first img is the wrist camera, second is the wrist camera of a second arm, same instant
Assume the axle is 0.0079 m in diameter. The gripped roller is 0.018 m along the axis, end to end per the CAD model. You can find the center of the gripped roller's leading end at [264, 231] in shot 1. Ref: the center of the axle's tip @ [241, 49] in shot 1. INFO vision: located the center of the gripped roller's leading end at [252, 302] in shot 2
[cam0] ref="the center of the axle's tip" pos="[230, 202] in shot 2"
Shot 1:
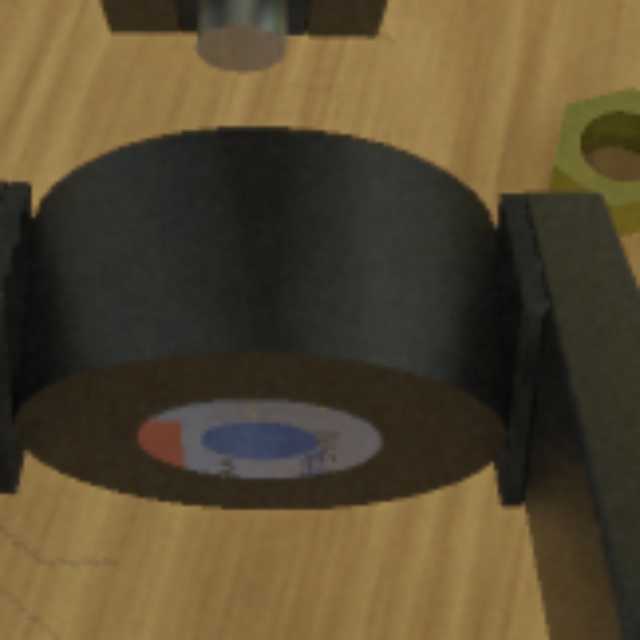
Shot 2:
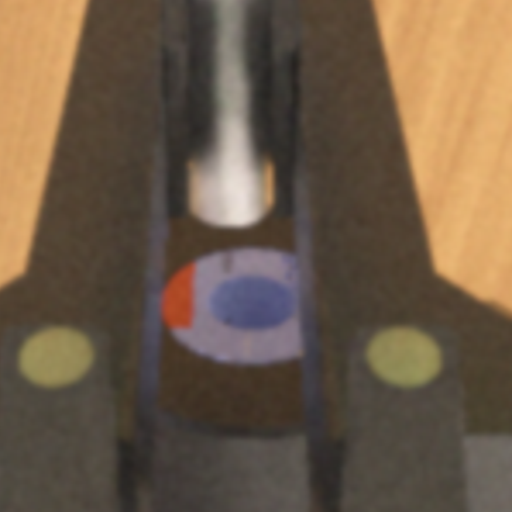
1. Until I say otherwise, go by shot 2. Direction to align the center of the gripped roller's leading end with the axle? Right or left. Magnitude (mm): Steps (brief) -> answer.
Leading end at [252, 302], axle at [230, 202]
Gap along the axis ≈ 15.3 mm
Pushed straight on, it lands at [253, 176]
Its miss has a component of 22.8 px right
Scale that way ≈ 9.92 px/mm
Offset = 22.8 / 9.92 = 2.3 mm
Answer: 2.3 mm left

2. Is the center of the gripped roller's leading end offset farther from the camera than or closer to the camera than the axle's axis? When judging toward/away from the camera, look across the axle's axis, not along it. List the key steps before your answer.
Shot 2: leading end at [252, 302], axle at [230, 202]
Shot 1: leading end at [264, 231], axle at [241, 49]
Let g be the gap along the axis, d the offset away from shot 2's camera, and s the offset to the right in shot 2
s ≈ 2.3 mm
In shot 2 it looks 10.2 mm out along the axis: 0.84 g - 0.54 d + 0.01 s = 10.2
In shot 1 it looks 15.5 mm out along the axis: 0.85 g + 0.52 d - 0.01 s = 15.5
Solving: g = 15.3 mm, d = 4.9 mm
Answer: Farther
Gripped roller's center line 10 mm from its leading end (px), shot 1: [261, 341]
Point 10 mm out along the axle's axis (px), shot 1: [238, 150]
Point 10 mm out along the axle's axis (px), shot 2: [230, 288]
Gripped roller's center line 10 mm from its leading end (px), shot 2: [251, 380]
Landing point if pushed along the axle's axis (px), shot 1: [267, 77]
